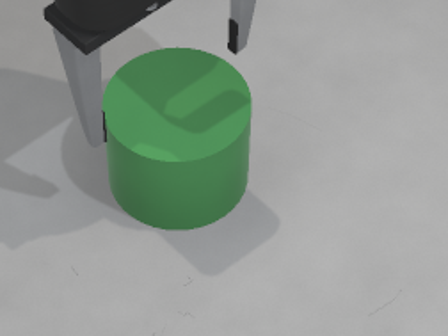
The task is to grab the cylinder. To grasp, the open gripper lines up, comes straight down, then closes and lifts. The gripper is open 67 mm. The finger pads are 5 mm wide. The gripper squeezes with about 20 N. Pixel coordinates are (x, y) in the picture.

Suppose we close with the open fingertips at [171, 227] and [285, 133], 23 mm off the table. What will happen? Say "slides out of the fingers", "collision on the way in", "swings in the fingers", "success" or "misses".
slides out of the fingers
